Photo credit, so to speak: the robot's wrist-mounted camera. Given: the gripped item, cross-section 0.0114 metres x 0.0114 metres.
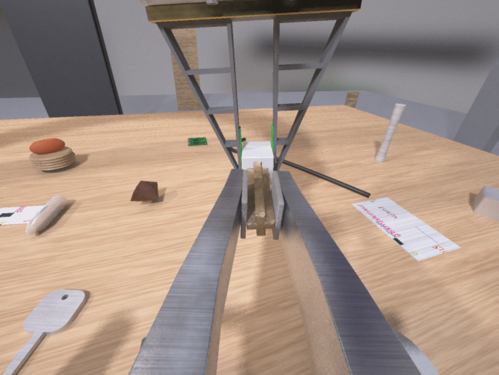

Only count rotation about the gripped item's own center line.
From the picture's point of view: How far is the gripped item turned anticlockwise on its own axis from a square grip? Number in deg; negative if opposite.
+6
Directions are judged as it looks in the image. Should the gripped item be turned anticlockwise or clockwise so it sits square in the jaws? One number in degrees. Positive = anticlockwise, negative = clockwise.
-6
